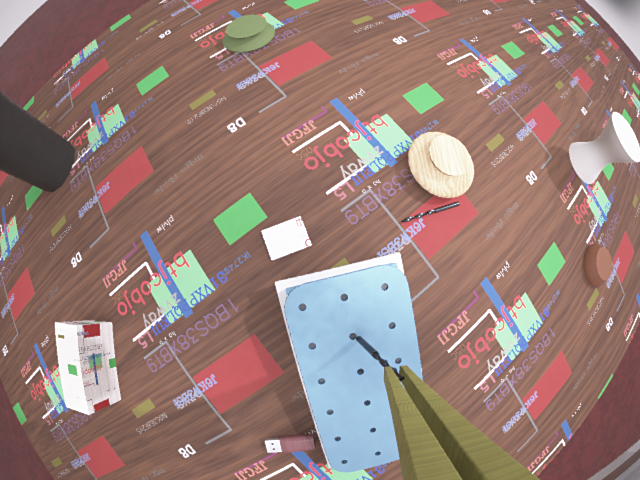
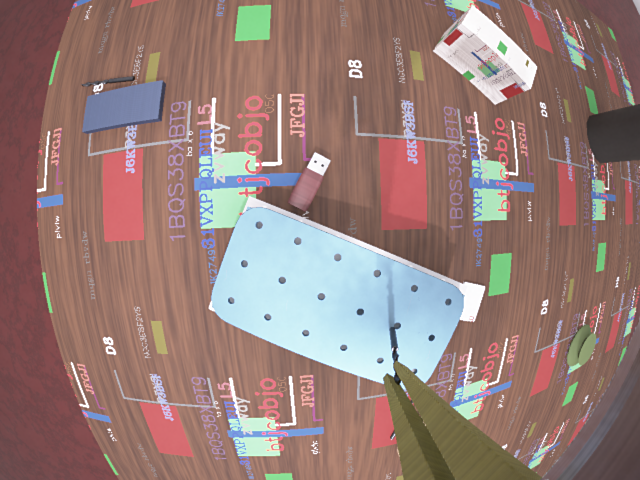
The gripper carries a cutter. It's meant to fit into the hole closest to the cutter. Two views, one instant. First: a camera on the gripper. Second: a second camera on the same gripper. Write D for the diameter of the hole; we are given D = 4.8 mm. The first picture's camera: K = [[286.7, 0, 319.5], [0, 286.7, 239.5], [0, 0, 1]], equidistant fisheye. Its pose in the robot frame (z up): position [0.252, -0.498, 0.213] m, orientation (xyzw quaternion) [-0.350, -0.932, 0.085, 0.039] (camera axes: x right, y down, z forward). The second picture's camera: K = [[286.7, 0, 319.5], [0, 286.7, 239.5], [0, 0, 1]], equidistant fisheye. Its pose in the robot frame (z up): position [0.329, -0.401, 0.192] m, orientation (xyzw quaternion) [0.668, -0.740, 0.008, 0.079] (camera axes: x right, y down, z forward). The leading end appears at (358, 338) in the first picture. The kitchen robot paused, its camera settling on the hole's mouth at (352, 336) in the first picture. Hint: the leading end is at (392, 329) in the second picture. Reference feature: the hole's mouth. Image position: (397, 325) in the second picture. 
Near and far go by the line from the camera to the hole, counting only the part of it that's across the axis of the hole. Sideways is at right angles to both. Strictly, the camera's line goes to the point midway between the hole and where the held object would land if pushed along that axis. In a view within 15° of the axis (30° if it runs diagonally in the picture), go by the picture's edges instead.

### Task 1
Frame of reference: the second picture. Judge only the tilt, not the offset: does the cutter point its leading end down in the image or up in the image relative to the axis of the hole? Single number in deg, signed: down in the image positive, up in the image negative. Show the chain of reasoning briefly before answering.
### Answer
Leading end at (392, 329)
50 mm back along its center line: (398, 375)
If it were straight, that would be at (412, 363)
The difference has a component of 11.8 px down in the image
At about 1.86 px/mm, that's 11.8 / 1.86 = 6.3 mm
Its tail end leans asin(6.3 / 50) = 7° that way, so its leading end points up in the image
Final answer: -7

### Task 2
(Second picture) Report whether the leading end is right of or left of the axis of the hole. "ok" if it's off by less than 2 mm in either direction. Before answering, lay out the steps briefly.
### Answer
Leading end at (392, 329), hole at (397, 325)
Gap along the axis ≈ 0.4 mm
Pushed straight in, it lands at (392, 329)
Its miss has a component of 5.1 px left
Scale that way ≈ 1.55 px/mm
Offset = 5.1 / 1.55 = 3.3 mm
Final answer: Left

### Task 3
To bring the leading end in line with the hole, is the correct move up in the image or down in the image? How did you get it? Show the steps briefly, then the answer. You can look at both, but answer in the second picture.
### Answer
Leading end at (392, 329), hole at (397, 325)
Gap along the axis ≈ 0.4 mm
Pushed straight in, it lands at (392, 329)
Its miss has a component of 3.2 px down in the image
Scale that way ≈ 1.49 px/mm
Offset = 3.2 / 1.49 = 2.1 mm
Final answer: Up

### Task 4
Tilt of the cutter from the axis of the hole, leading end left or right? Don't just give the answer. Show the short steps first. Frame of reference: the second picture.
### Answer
Leading end at (392, 329)
50 mm back along its center line: (398, 375)
If it were straight, that would be at (412, 363)
The difference has a component of 13.2 px left
At about 2.06 px/mm, that's 13.2 / 2.06 = 6.4 mm
Its tail end leans asin(6.4 / 50) = 7° that way, so its leading end points right
Final answer: Right

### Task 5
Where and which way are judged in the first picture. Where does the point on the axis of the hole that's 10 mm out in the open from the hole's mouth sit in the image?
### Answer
(355, 341)

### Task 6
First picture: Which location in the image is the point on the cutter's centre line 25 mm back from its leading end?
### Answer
(375, 354)

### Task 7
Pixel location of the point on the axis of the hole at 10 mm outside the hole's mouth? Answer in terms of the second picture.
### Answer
(401, 331)

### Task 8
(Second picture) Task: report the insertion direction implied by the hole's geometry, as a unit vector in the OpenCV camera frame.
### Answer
[0.04, -0.03, 1.00]

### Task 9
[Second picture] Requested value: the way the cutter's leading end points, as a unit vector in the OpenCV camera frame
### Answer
[0.17, -0.15, 0.97]

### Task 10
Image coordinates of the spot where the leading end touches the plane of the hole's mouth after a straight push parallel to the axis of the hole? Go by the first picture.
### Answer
(358, 338)
